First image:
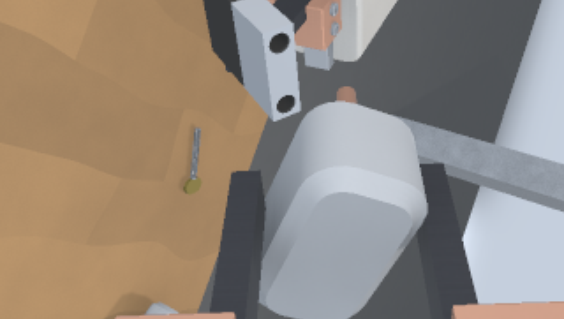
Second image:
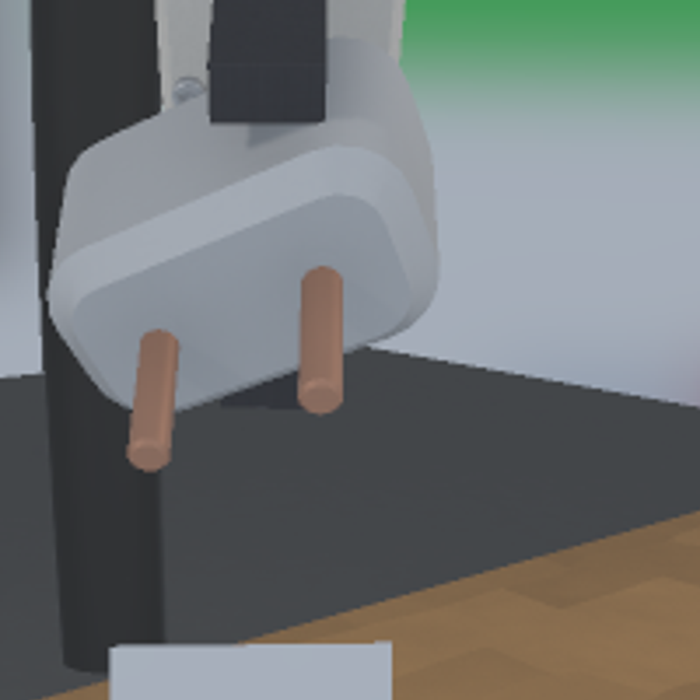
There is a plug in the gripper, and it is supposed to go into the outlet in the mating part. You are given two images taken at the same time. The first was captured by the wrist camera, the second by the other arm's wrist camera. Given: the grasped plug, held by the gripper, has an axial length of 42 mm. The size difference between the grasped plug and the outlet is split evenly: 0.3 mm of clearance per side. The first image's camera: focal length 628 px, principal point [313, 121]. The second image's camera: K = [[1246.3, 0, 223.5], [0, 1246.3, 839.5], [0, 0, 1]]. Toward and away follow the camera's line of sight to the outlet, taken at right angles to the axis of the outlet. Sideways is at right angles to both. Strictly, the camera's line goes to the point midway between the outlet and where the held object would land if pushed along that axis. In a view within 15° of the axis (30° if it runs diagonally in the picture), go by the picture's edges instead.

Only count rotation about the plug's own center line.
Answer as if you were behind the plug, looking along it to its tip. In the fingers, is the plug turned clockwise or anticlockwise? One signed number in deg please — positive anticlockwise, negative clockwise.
-24.2
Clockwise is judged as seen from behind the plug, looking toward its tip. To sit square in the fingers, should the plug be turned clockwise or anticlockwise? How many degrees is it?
24.2 degrees anticlockwise
